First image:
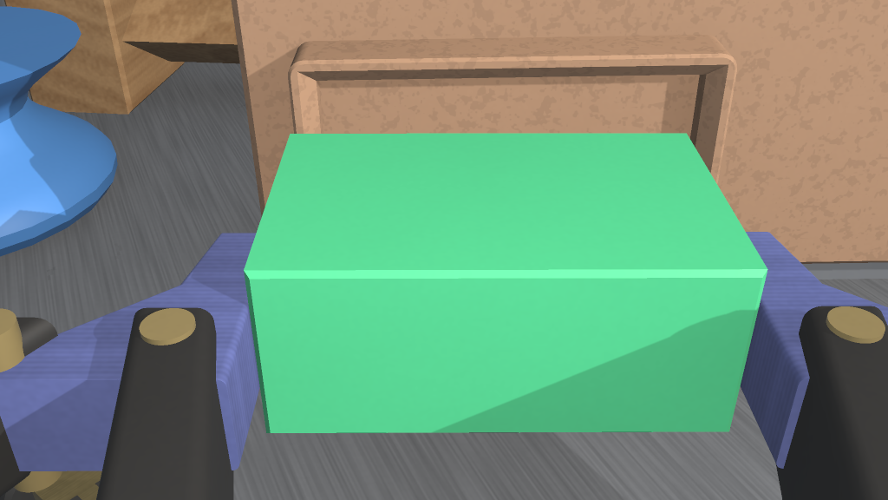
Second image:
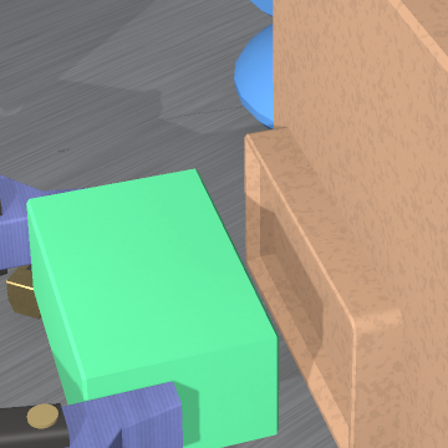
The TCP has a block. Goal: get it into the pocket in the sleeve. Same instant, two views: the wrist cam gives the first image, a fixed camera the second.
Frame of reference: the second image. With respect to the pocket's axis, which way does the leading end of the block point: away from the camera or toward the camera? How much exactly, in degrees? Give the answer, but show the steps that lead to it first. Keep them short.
If it were straight, the block would be seen about 77° from end-on
It's seen about 77° from end-on
Its back end leans 77 - 77 = 0°
Final answer: 0 degrees
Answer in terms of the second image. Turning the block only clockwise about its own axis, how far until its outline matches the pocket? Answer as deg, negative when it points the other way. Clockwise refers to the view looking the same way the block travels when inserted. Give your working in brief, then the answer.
Across its leading end, its midline runs from (236, 248) to (237, 336)
Matched to the pocket, that would run from (236, 248) to (237, 337)
So it's rolled about 1° clockwise
Final answer: -1
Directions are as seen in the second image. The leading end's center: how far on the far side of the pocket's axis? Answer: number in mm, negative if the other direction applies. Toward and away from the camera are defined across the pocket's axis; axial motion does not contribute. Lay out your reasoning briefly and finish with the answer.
The second image: leading end at (236, 293), pocket at (293, 290)
The first image: leading end at (485, 204), pocket at (509, 164)
Let g be the gap along the axis, d the offset away from the second image's camera, and s the offset downward in the second image
s ≈ -1.5 mm
In the second image it looks 9.6 mm out along the axis: 0.97 g + 0.25 d = 9.6
In the first image it looks -3.8 mm across the axis (right is positive): -0.87 d + 0.49 s = -3.8
Solving: g = 9.0 mm, d = 3.5 mm
Final answer: 3.5
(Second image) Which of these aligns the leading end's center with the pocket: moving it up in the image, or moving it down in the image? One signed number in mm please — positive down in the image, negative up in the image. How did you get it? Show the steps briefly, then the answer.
Leading end at (236, 293), pocket at (293, 290)
Gap along the axis ≈ 9.0 mm
Pushed straight in, it lands at (286, 283)
Its miss has a component of 8.8 px up in the image
Scale that way ≈ 5.98 px/mm
Offset = 8.8 / 5.98 = 1.5 mm
Final answer: 1.5
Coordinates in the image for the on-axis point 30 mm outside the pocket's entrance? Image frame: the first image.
(531, 291)
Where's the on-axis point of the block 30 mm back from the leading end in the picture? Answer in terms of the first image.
(501, 353)
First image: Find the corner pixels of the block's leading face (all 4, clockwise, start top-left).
(295, 135), (680, 135), (659, 266), (307, 267)
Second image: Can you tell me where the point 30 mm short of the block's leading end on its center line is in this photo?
(61, 330)
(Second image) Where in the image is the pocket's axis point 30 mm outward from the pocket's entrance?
(119, 327)
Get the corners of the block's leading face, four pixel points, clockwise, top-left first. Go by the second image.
(198, 172), (279, 337), (278, 428), (200, 256)
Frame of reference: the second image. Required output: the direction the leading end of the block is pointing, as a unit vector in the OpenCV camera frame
[0.94, -0.14, 0.30]
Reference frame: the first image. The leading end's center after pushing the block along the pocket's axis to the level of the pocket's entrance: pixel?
(482, 172)
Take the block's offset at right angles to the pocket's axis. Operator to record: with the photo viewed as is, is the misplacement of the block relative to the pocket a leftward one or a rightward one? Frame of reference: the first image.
Leftward
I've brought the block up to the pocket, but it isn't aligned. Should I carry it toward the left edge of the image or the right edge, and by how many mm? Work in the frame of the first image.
The right edge, 3.8 mm
